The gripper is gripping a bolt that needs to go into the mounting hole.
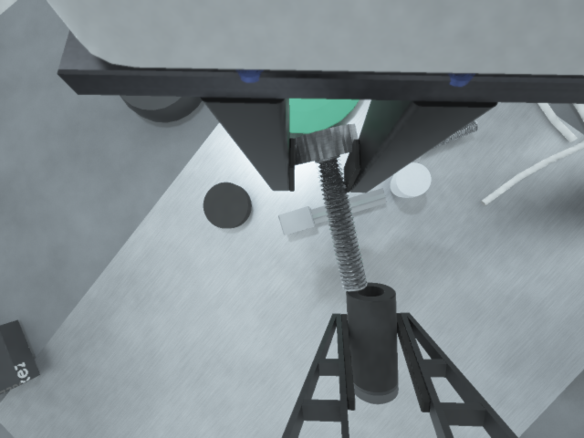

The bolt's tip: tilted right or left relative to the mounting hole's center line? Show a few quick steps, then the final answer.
Tip at [355, 286]
50 mm back along its center line: [327, 159]
If it were straight, that would be at [348, 156]
The difference has a component of 20.9 px left
At about 2.78 px/mm, that's 20.9 / 2.78 = 7.5 mm
Its back end leans asin(7.5 / 50) = 9° that way, so its tip points right
Answer: Right
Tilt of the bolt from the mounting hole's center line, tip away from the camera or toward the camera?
Away
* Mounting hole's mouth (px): [370, 291]
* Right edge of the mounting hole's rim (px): [384, 291]
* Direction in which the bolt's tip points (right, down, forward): [0.23, 0.96, 0.17]
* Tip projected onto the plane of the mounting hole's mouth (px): [355, 291]
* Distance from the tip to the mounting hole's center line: 5.8 mm
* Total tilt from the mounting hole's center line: 9°
